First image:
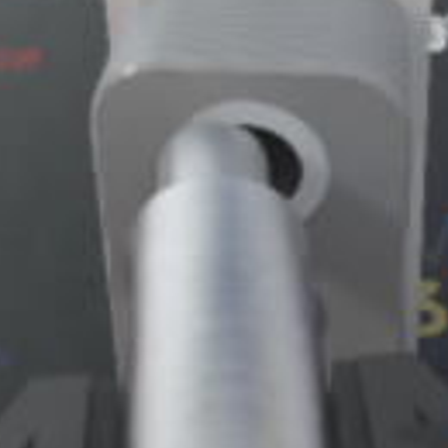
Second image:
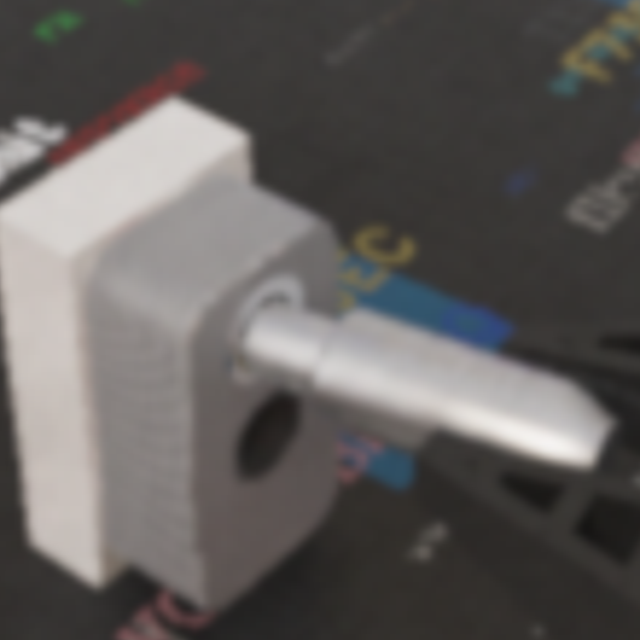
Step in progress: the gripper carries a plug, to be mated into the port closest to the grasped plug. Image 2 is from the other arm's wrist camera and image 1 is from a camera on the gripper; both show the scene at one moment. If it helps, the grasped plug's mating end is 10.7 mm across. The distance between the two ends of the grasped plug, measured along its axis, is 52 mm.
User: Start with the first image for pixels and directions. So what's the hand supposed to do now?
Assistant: Tilt the plug's back end 9° to the left and 3° away from the viewer, pivoting on its tip. Move the plug 3.8 mm to the right and 1.5 mm away from the viewer. Then slide it straight in.
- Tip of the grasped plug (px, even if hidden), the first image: (212, 158)
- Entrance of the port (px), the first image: (248, 169)
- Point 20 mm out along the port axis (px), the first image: (223, 308)
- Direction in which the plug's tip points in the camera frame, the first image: [-0.07, -0.45, 0.89]
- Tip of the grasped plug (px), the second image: (255, 333)
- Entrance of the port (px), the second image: (265, 329)
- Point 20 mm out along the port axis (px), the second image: (376, 390)
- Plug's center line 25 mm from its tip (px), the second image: (415, 392)
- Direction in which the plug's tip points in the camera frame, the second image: [-0.87, -0.28, 0.41]
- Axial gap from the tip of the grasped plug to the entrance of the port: 1.3 mm
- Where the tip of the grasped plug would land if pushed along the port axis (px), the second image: (248, 329)
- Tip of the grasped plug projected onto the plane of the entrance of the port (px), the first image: (213, 150)
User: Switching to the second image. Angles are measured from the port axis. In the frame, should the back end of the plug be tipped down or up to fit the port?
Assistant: down
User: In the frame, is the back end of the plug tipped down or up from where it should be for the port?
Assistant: up
